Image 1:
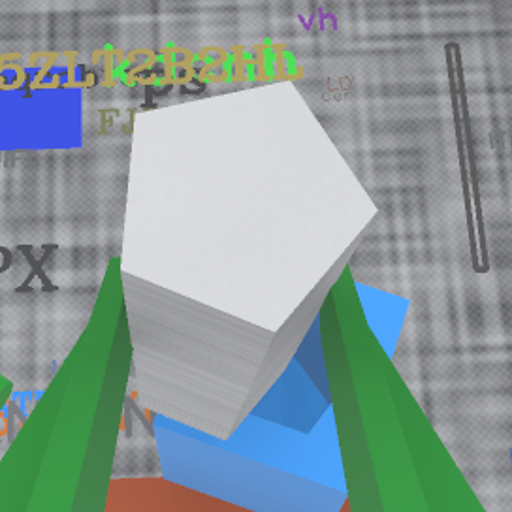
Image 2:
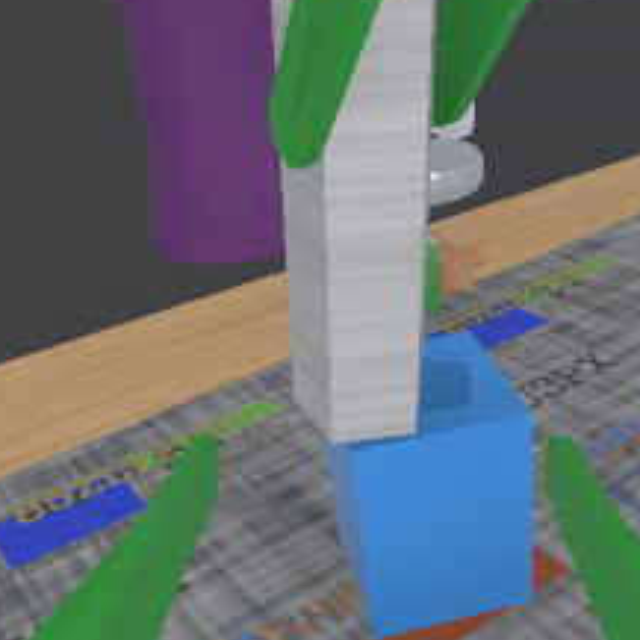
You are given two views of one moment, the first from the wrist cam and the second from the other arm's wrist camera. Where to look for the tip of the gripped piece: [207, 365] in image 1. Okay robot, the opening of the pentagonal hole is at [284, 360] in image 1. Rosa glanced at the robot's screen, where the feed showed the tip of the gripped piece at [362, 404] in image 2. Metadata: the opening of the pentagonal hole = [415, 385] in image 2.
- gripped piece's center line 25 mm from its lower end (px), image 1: [211, 343]
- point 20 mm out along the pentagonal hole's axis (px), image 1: [289, 331]
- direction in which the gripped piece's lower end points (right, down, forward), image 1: [-0.05, 0.26, 0.97]
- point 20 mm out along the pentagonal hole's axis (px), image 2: [409, 309]
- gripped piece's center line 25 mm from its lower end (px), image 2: [362, 308]
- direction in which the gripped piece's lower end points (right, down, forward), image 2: [-0.01, 0.79, 0.61]
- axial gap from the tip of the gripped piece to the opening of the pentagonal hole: 2.1 mm
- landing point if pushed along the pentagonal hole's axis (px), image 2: [363, 412]
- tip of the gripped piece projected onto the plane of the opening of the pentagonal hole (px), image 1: [207, 368]
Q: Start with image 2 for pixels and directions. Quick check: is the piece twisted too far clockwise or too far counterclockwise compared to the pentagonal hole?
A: clockwise
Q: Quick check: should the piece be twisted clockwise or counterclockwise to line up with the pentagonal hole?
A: counterclockwise
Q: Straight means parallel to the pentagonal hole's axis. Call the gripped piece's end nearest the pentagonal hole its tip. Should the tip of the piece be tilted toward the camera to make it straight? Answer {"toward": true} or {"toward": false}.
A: {"toward": true}
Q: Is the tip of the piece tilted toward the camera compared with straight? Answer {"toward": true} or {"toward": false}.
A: {"toward": false}
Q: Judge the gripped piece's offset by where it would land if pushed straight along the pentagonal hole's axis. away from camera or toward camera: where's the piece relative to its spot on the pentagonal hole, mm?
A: toward camera, 9.5 mm
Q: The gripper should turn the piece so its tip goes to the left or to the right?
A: So the tip goes to the right.
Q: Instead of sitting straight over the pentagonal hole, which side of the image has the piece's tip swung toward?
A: Left
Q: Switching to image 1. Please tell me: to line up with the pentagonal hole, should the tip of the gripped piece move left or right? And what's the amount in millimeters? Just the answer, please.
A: 15.6 mm right
